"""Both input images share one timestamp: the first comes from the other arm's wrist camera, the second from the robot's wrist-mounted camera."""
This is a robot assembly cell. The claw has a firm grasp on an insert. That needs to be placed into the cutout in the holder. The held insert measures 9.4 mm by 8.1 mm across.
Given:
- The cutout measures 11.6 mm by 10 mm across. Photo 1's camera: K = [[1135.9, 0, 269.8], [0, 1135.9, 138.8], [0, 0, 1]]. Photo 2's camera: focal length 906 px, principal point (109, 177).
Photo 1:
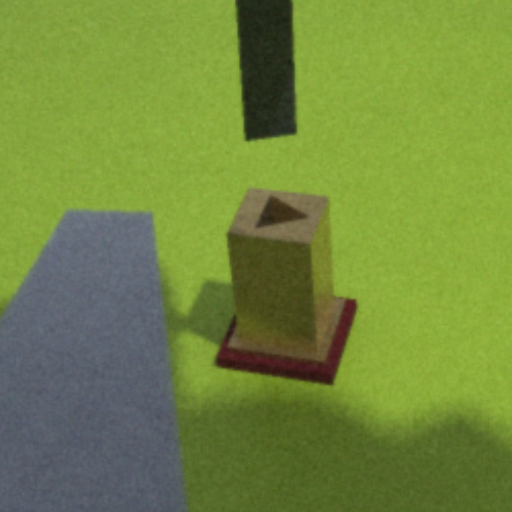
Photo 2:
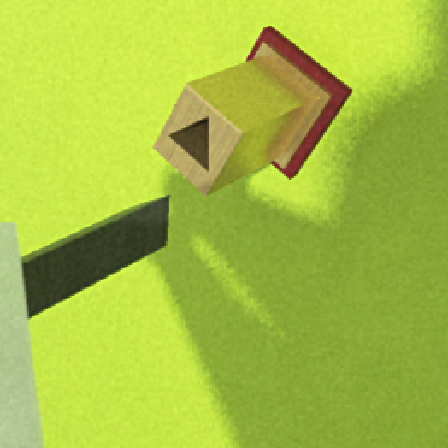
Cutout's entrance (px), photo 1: (278, 213)
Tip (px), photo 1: (268, 129)
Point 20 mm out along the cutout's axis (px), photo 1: (271, 131)
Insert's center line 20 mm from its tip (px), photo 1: (263, 31)
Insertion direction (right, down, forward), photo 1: [0.07, 0.83, 0.56]
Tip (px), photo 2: (155, 215)
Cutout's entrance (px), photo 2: (194, 141)
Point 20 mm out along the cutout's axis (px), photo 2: (130, 169)
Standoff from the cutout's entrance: 28.8 mm
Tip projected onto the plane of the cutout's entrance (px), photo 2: (248, 168)
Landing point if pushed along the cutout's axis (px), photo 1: (278, 254)
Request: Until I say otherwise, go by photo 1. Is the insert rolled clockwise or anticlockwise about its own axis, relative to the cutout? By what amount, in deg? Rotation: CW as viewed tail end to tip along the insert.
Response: Clockwise, 3.5 degrees
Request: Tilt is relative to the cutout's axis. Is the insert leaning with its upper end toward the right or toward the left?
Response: Its upper end is leaning toward the right.
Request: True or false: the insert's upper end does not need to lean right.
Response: true
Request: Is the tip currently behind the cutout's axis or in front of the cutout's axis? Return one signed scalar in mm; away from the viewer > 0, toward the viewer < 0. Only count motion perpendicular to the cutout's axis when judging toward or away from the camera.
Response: -12.9
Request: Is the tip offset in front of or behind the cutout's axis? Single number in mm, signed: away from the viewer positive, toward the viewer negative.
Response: -12.9
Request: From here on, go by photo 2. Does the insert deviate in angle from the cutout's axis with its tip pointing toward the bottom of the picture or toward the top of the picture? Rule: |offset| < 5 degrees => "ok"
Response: ok
